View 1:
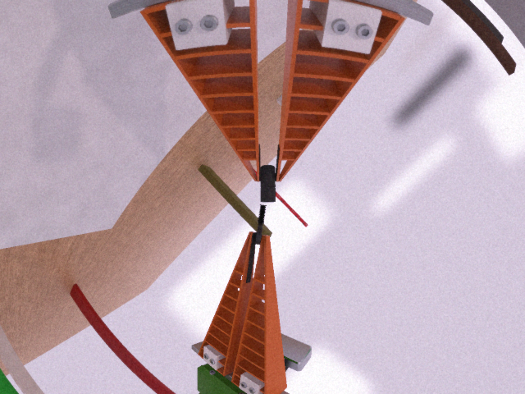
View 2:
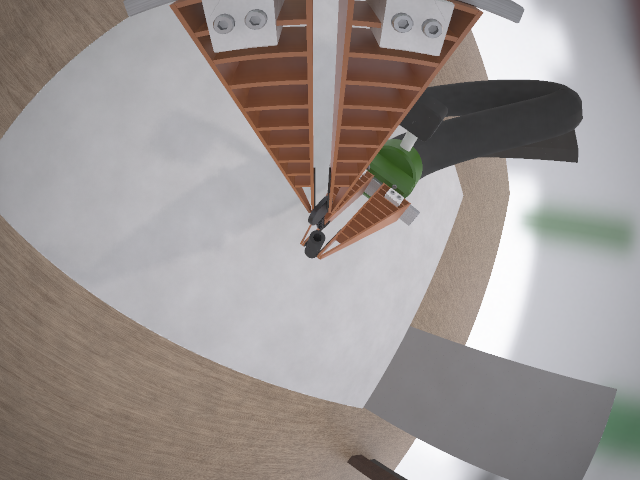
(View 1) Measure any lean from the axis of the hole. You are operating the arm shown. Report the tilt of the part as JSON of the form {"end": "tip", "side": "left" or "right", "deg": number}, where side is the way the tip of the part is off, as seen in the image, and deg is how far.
{"end": "tip", "side": "right", "deg": 8.1}

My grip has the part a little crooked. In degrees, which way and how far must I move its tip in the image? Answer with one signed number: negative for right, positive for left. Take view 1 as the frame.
8.1°

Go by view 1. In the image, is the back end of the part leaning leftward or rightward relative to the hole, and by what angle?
Leftward, 8.1°

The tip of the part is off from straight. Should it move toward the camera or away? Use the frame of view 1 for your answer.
away

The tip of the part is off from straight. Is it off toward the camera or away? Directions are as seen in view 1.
toward

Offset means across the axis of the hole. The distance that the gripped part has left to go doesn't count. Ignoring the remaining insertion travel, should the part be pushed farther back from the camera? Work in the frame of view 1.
Yes.

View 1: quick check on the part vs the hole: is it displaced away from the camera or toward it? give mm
toward the camera, 6 mm

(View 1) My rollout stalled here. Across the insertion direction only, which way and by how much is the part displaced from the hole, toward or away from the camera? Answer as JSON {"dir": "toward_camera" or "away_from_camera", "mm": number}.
{"dir": "toward_camera", "mm": 6}

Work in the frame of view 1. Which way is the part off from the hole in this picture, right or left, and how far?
Left, 3 mm

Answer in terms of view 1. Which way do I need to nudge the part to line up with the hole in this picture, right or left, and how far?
Right, 3 mm
